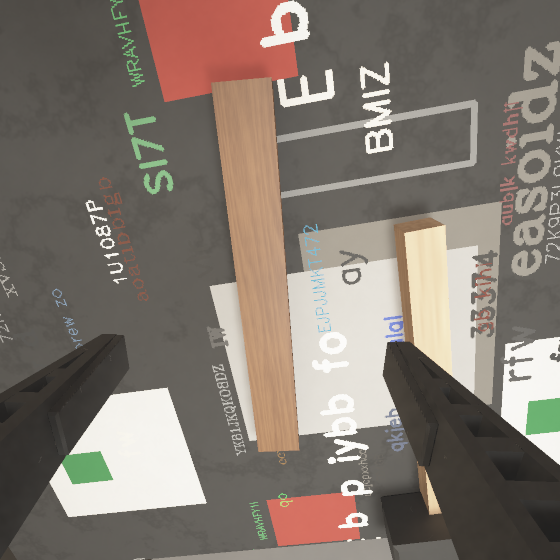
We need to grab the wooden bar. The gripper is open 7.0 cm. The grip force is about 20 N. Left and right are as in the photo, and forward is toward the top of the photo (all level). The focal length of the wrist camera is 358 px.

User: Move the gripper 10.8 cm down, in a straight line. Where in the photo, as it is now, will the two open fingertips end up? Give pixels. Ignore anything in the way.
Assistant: (209, 245) and (335, 248)

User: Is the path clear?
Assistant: Yes

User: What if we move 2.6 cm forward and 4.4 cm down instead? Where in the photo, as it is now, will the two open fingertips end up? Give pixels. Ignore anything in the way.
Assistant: (167, 222) and (361, 226)
